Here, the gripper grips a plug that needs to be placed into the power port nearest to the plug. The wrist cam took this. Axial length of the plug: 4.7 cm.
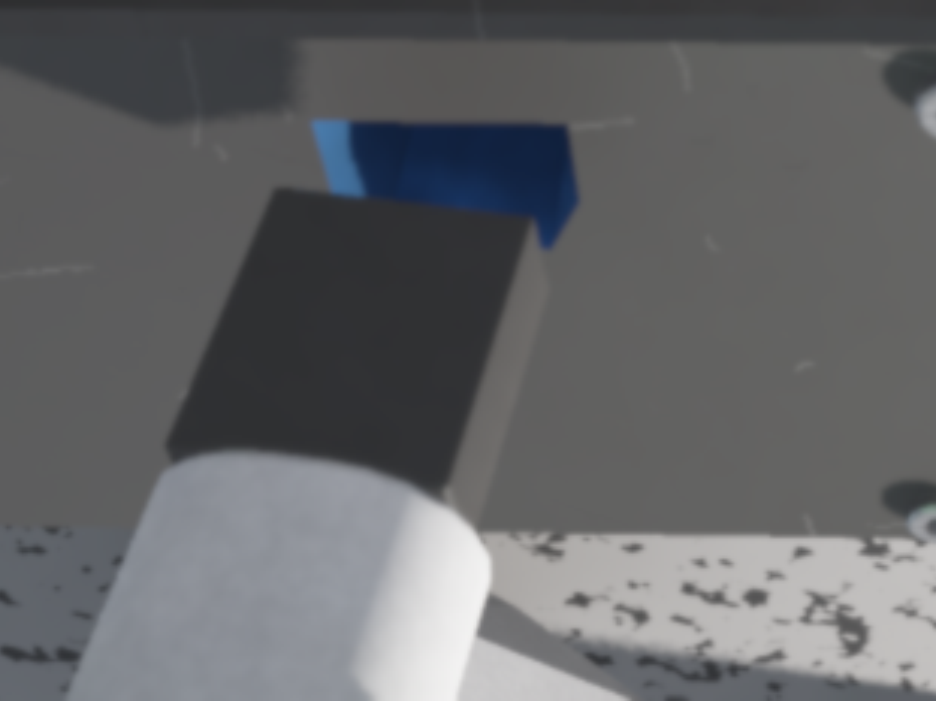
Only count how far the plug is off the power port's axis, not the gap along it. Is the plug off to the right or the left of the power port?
It's off to the left.
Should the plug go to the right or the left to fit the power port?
It should go to the right.
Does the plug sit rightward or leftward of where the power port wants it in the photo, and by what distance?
Leftward, 1.0 mm
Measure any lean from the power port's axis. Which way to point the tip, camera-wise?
Away from the camera.
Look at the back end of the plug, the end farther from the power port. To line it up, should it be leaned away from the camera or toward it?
Toward it
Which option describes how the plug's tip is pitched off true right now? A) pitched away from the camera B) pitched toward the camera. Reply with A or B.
B
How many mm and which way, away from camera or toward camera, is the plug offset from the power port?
2.8 mm toward the camera.
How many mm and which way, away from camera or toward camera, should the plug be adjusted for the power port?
2.8 mm away from the camera.
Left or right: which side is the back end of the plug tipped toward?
Left
